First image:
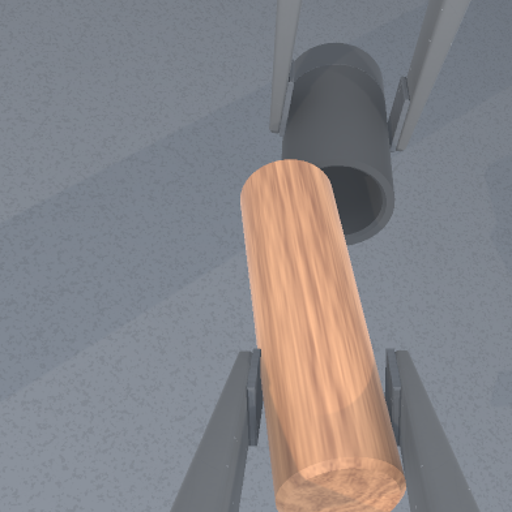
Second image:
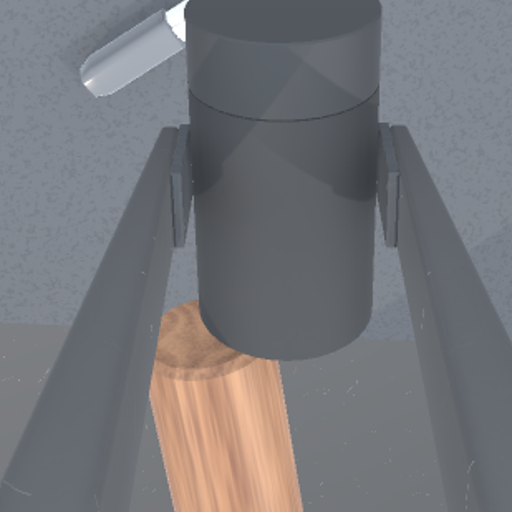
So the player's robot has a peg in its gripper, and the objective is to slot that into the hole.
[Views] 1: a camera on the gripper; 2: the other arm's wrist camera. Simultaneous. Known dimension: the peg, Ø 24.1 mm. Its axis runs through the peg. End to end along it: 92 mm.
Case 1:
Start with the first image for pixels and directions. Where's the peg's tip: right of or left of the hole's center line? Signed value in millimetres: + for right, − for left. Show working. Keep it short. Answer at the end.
Tip at [286, 194], hole at [336, 204]
Gap along the axis ≈ 3.4 mm
Pushed straight in, it lands at [286, 186]
Its miss has a component of 50.7 px left
Scale that way ≈ 3.76 px/mm
Offset = 50.7 / 3.76 = 13.5 mm
So: -13.5
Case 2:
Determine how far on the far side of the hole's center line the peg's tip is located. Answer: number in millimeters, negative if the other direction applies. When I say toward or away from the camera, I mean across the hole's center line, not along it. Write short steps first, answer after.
The first image: tip at [286, 194], hole at [336, 204]
The second image: tip at [204, 331], hole at [285, 302]
Let g be the gap along the axis, d the offset away from the first image's camera, and s the offset to the right in the first image
s ≈ -13.5 mm
In the first image it looks -2.9 mm out along the axis: 0.65 g + 0.76 d + 0.04 s = -2.9
In the second image it looks 5.0 mm out along the axis: 0.8 g - 0.6 d + 0.1 s = 5.0
Solving: g = 3.4 mm, d = -6.0 mm
So: -6.0
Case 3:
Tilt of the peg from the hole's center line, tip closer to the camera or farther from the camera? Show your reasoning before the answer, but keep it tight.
If it were straight, the peg would be seen about 40° from end-on
It's seen about 38° from end-on
Its rear end leans 40 - 38 = 2° closer to the camera, so its tip points farther from the camera
So: farther
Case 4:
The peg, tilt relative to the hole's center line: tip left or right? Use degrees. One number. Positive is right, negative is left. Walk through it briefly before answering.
Tip at [286, 194]
50 mm back along its center line: [311, 334]
If it were straight, that would be at [279, 342]
The difference has a component of 31.7 px right
At about 4.58 px/mm, that's 31.7 / 4.58 = 6.9 mm
Its rear end leans asin(6.9 / 50) = 8° that way, so its tip points left
So: -8
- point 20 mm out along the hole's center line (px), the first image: [338, 256]
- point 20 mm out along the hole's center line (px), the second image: [286, 390]
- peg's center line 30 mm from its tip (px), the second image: [230, 465]
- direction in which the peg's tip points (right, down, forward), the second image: [-0.16, -0.93, -0.34]
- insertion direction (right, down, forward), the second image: [-0.03, -0.91, -0.41]
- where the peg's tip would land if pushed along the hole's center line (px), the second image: [204, 315]
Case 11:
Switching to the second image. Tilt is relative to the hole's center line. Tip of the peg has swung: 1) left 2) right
1
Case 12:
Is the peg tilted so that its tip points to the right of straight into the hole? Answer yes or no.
no
